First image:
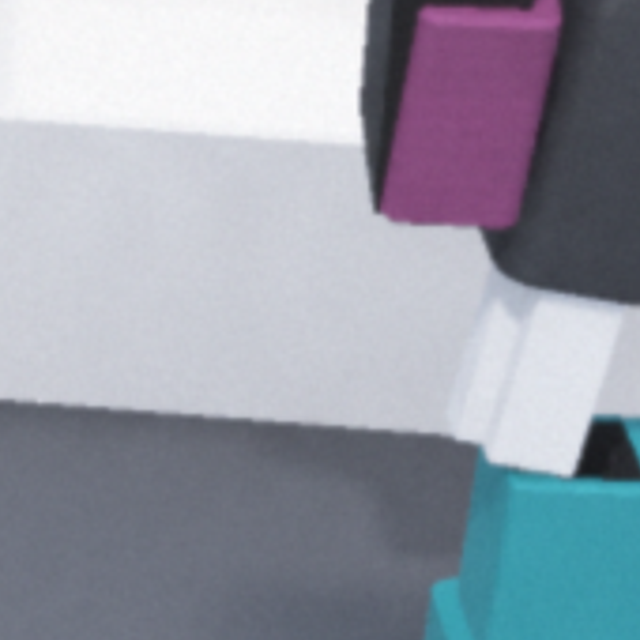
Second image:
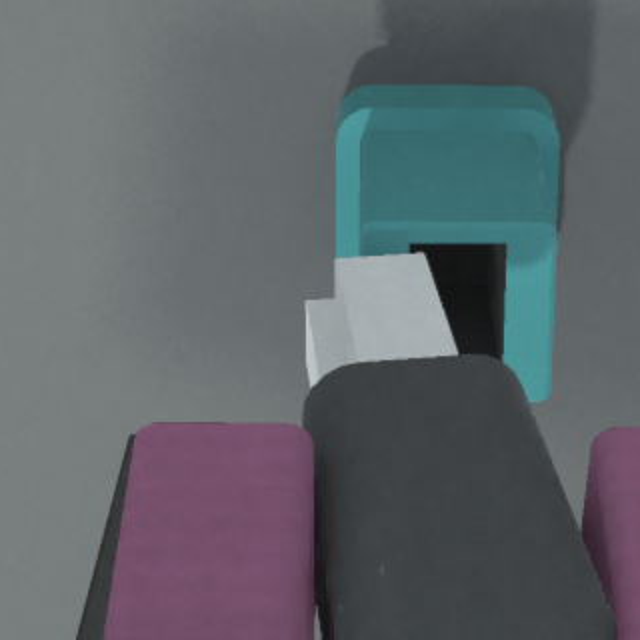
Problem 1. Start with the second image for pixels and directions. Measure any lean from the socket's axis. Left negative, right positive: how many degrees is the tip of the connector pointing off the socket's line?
-8°

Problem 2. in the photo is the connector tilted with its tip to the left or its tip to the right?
left

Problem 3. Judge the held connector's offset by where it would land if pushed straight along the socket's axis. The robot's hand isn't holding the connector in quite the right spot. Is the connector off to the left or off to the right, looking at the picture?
It's off to the left.
